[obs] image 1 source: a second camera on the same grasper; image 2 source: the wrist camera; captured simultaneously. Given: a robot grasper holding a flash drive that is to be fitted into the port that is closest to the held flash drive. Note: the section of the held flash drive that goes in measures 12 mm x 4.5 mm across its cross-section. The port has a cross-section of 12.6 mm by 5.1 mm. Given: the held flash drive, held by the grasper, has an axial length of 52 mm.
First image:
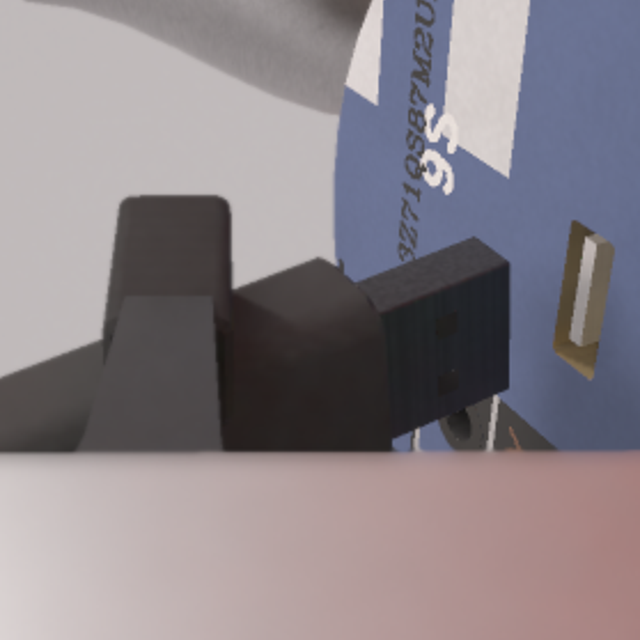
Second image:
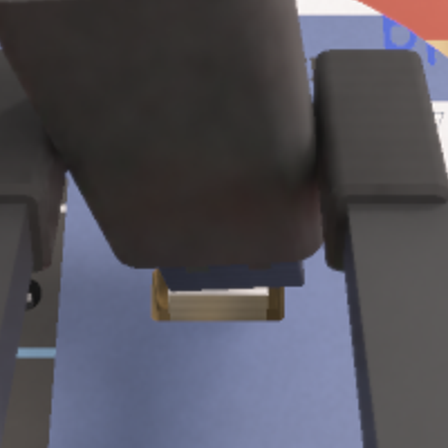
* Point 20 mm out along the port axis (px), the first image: x=366, y=365

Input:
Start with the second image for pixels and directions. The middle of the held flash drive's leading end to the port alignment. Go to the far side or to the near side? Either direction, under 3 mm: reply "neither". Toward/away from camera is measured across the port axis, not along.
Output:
neither
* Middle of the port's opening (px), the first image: x=582, y=300
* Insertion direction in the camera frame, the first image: [0.90, -0.23, 0.37]
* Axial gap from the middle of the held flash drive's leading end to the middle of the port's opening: 9.1 mm

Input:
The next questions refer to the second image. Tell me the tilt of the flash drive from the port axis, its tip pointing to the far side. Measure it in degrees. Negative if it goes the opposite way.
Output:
0
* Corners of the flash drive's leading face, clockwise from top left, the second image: x=170, y=244, x=303, y=237, x=304, y=287, x=168, y=293
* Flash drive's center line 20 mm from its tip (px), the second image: x=204, y=171
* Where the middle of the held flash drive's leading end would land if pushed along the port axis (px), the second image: x=235, y=299

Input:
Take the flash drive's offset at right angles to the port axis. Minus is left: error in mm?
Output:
1.7 mm

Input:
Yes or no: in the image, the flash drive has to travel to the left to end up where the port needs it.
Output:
Yes

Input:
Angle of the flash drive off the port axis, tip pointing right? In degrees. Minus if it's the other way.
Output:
+7
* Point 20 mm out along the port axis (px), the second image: x=216, y=213
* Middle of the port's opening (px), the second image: x=217, y=294
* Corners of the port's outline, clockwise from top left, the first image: x=571, y=217, x=615, y=246, x=592, y=382, x=551, y=350
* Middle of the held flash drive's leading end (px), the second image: x=236, y=265
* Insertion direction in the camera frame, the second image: [0.00, 0.55, 0.83]
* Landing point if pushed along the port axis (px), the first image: x=588, y=285
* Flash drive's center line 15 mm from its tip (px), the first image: x=321, y=384
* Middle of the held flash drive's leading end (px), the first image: x=493, y=313

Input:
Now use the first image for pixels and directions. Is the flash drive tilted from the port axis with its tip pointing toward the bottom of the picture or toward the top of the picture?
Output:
Up

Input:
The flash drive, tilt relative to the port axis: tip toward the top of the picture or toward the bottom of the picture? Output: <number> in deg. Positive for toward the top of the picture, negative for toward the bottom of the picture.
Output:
+5
